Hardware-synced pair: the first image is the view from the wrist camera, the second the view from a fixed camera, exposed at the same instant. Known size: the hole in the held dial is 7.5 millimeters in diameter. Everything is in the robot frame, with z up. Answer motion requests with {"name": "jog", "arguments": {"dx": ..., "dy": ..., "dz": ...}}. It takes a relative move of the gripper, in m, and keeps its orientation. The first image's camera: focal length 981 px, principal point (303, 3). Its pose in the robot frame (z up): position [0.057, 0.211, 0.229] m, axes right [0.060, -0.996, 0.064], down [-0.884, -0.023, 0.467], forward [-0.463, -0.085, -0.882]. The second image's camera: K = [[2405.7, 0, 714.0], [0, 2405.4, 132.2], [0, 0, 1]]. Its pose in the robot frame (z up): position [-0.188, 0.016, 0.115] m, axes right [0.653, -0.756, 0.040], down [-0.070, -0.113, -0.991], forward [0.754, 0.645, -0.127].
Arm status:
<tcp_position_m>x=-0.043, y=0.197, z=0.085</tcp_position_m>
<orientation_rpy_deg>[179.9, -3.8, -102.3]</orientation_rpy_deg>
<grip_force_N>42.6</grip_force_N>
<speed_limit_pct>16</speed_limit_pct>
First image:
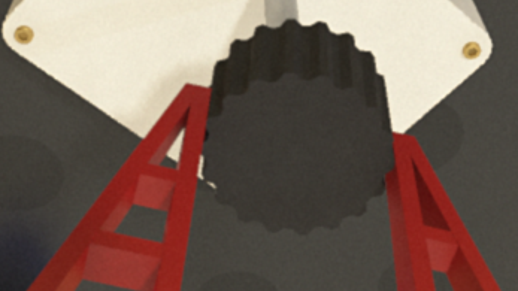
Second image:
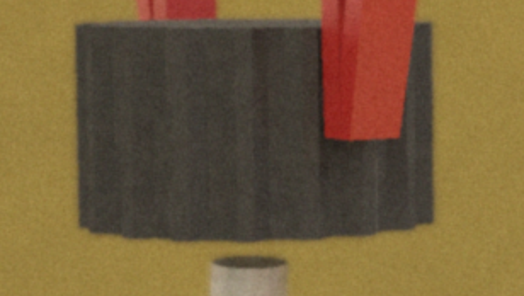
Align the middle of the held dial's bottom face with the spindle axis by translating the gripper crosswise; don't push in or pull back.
{"name": "jog", "arguments": {"dx": 0.000, "dy": 0.001, "dz": 0.000}}
